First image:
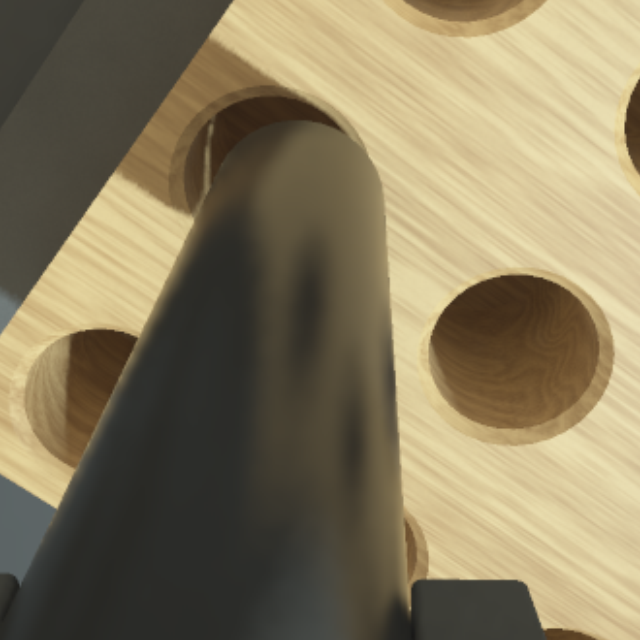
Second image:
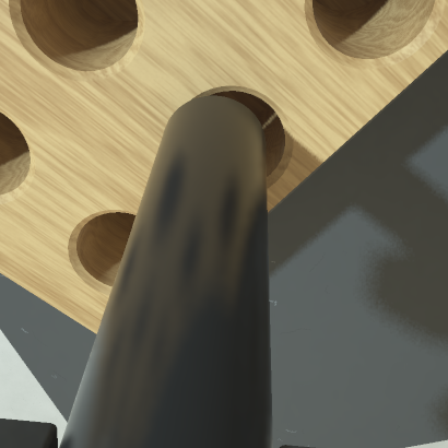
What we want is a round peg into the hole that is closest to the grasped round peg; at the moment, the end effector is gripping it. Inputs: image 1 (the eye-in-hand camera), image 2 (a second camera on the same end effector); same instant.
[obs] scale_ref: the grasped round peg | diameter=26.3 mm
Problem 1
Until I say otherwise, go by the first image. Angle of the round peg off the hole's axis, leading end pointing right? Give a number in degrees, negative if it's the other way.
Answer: 0
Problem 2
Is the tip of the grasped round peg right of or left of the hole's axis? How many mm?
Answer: right, 4.7 mm
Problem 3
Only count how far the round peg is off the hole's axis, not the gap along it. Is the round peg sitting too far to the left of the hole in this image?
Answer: No
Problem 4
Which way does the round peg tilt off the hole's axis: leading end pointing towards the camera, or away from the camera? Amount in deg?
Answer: 0°
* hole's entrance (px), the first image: [271, 187]
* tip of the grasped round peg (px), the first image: [298, 204]
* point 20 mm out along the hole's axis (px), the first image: [259, 228]
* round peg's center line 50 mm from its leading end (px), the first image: [271, 343]
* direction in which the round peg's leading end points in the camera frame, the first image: [0.03, -0.31, 0.95]
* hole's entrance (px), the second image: [231, 145]
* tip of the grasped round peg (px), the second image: [214, 145]
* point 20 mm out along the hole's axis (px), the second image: [228, 180]
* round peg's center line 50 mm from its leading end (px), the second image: [197, 258]
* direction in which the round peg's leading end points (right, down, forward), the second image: [0.04, -0.54, 0.84]
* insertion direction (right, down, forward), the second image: [0.04, -0.54, 0.84]
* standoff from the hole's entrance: 4.3 mm
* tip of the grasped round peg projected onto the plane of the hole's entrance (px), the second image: [215, 138]
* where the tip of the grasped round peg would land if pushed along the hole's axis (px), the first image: [299, 196]
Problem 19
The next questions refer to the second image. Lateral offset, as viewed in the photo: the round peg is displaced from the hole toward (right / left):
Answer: Left
